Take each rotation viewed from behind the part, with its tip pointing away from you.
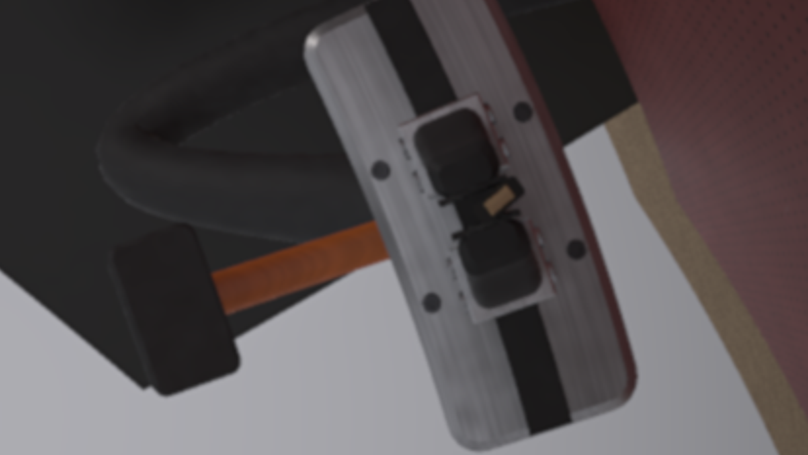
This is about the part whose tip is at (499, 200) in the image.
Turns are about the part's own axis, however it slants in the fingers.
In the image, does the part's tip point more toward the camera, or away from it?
toward
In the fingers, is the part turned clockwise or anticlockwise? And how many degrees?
clockwise, 17 degrees
